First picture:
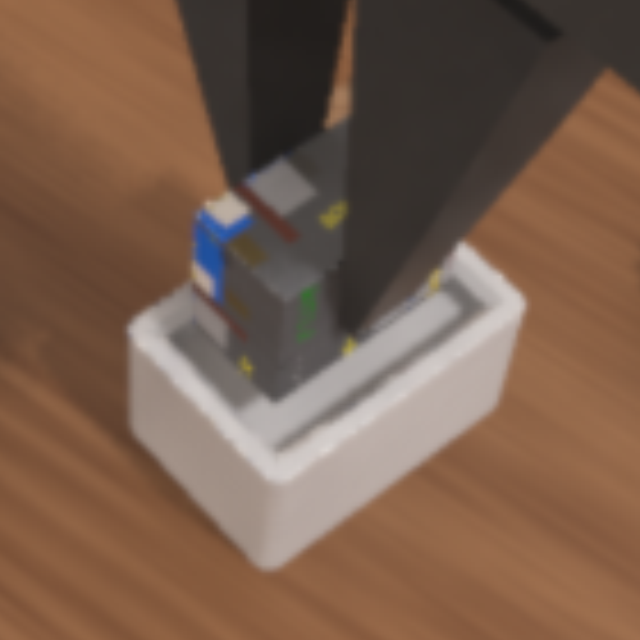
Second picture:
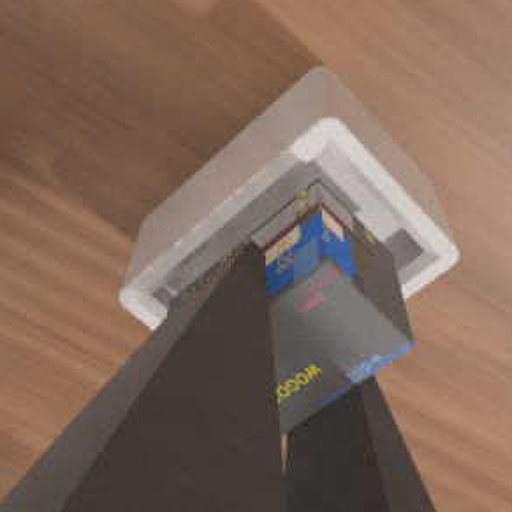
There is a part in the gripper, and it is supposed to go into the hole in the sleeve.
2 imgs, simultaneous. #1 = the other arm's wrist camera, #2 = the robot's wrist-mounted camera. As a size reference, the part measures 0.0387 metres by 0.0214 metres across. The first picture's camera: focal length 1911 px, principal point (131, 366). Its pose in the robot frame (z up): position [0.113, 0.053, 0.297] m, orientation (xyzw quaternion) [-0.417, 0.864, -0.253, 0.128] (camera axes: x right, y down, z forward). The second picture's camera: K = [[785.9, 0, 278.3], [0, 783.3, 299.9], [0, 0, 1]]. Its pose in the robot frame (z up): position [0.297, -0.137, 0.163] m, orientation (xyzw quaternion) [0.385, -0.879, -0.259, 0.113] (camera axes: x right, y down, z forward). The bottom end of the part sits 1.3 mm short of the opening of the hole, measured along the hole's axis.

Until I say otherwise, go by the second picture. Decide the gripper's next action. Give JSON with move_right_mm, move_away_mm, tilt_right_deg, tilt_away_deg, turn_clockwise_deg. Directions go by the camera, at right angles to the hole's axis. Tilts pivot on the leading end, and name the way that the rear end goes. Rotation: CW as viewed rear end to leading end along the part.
{"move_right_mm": 1.3, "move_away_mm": 1.3, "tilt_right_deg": 0, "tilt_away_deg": 0, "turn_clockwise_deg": 0}
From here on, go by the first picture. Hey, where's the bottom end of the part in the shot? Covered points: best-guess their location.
(320, 303)
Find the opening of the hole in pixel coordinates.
(327, 314)
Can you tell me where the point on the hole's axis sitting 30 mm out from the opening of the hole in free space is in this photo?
(342, 205)
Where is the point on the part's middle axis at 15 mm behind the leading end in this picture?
(327, 250)
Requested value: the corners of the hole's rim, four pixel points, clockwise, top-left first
(164, 330), (371, 192), (488, 299), (279, 448)
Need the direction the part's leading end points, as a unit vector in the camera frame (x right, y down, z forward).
[0.01, 0.54, 0.84]
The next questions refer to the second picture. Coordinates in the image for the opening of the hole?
(285, 278)
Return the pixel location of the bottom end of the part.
(279, 276)
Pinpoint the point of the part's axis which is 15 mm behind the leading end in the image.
(279, 320)
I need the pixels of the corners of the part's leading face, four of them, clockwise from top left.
(169, 299), (318, 176), (392, 253), (245, 363)
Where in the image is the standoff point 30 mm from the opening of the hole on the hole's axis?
(287, 373)
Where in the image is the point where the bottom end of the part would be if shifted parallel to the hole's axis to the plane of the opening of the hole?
(279, 273)
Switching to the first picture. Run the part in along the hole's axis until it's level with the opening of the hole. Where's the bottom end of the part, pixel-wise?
(319, 308)
